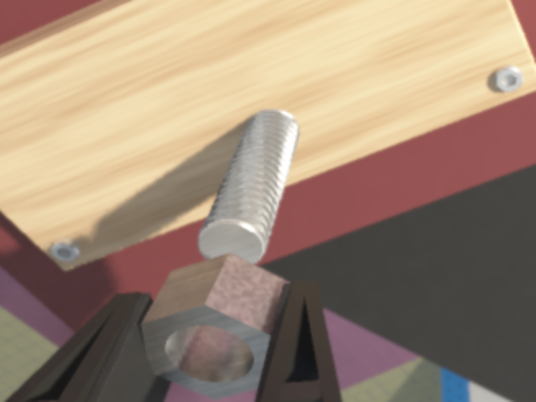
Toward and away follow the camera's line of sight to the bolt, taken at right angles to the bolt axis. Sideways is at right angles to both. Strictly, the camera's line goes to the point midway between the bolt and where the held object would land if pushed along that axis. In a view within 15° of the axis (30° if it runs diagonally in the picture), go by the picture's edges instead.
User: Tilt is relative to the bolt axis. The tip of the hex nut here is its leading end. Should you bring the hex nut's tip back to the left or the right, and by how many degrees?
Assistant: The left, 5°
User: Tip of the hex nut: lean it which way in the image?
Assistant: Left
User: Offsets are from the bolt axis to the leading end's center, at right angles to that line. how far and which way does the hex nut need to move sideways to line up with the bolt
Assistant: 2.8 mm left
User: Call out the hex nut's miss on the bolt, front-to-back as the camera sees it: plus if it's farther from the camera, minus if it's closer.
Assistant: +1.3 mm
